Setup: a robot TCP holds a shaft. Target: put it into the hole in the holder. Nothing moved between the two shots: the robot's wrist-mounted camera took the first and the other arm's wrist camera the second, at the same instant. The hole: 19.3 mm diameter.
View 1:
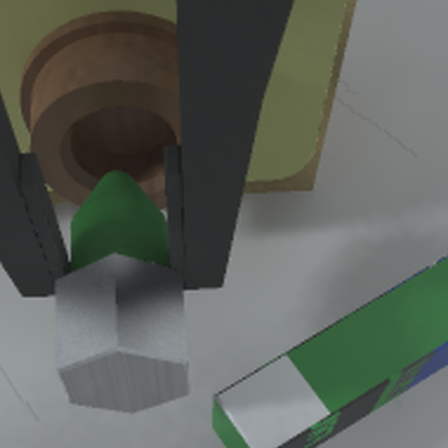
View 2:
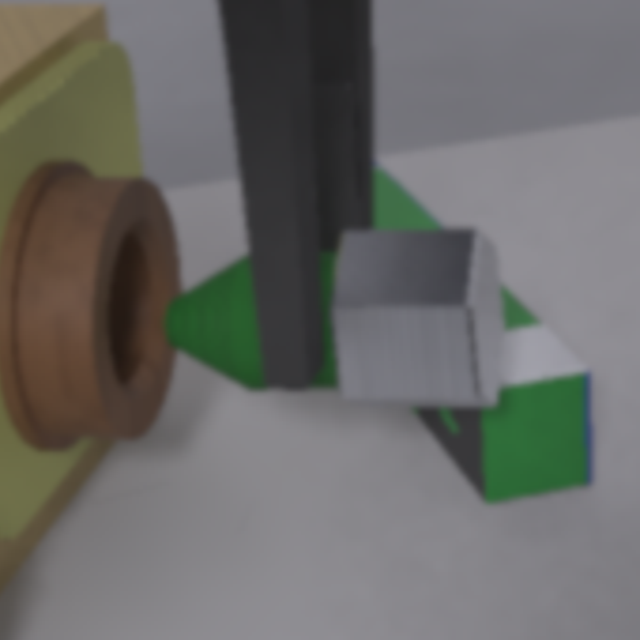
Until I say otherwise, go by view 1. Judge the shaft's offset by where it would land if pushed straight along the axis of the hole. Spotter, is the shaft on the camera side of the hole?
No
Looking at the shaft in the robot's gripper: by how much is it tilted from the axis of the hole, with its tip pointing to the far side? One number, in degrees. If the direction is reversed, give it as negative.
3
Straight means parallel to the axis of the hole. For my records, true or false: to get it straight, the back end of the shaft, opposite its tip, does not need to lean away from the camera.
False
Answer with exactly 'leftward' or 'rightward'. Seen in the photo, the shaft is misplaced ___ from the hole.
leftward
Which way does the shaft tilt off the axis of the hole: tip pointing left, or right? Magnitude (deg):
1 degree left
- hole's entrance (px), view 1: [124, 156]
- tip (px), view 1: [117, 182]
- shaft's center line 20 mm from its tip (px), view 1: [121, 277]
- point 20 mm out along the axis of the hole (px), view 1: [125, 252]
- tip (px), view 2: [171, 323]
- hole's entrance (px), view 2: [139, 308]
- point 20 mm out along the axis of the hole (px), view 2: [291, 315]
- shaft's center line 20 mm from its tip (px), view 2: [325, 321]
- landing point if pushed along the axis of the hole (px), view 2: [136, 321]
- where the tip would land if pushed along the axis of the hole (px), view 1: [117, 161]
